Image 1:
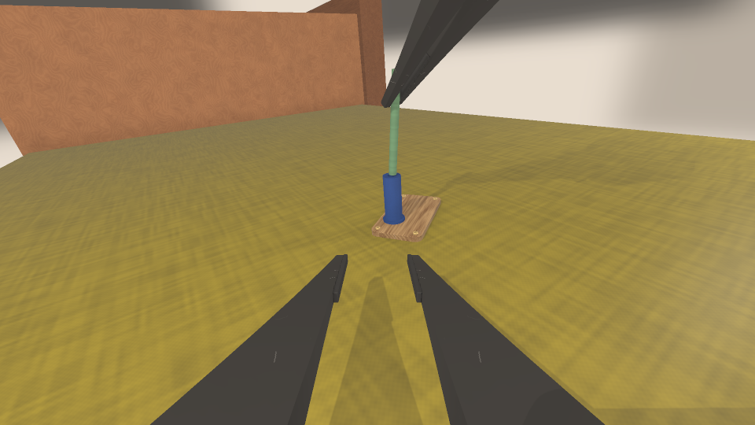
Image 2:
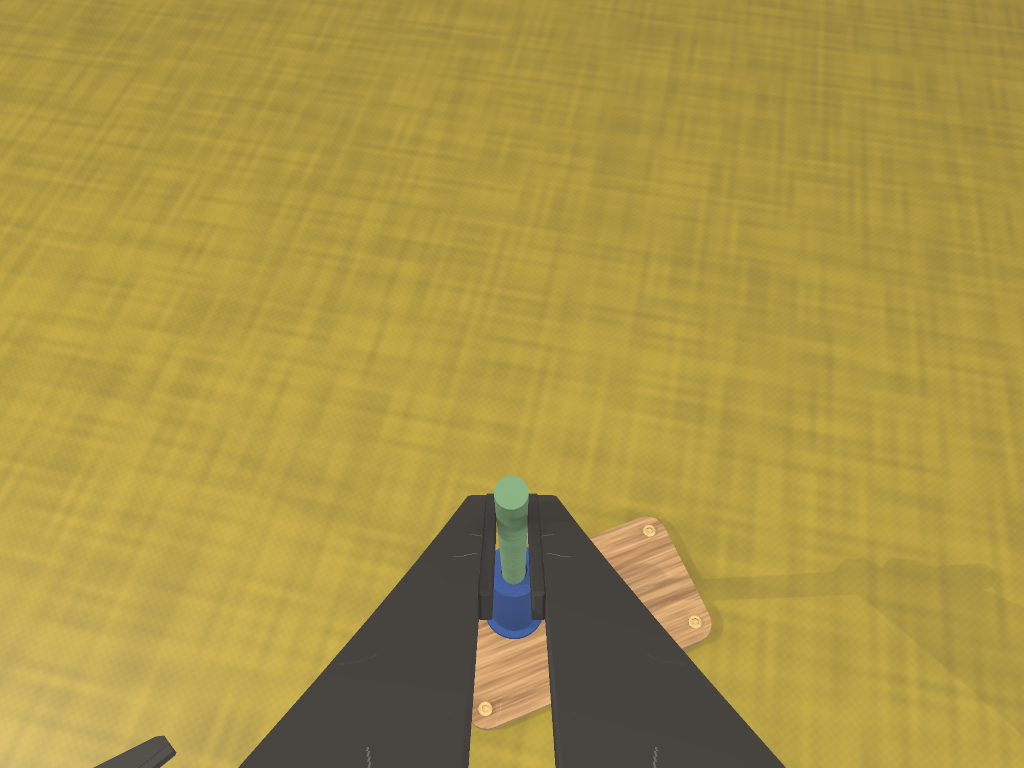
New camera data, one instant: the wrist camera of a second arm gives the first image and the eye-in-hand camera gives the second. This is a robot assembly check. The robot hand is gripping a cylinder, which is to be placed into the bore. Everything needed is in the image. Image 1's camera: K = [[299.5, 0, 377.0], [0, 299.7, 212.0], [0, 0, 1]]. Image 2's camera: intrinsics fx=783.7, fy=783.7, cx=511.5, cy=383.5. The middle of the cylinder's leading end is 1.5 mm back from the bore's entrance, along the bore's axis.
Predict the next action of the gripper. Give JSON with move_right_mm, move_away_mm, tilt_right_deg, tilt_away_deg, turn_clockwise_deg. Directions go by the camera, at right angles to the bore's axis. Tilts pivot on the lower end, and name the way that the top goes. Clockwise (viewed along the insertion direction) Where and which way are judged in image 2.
{"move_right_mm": 0.1, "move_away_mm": 1.2, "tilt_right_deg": 0, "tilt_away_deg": 6, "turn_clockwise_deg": 0}
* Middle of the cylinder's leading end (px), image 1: (392, 173)
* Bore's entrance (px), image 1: (391, 175)
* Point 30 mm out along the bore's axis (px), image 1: (389, 137)
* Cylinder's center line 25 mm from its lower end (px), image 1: (393, 143)
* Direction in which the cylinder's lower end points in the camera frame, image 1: [-0.01, 0.86, 0.51]
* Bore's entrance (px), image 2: (514, 569)
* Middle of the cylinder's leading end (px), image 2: (513, 572)
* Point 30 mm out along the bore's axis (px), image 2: (513, 531)
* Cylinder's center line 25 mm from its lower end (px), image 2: (513, 552)
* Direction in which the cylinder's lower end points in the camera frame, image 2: [0.01, 0.41, 0.91]
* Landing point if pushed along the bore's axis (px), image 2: (513, 574)
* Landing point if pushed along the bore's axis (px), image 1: (392, 175)
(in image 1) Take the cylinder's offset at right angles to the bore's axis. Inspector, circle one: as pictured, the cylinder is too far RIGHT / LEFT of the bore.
Right
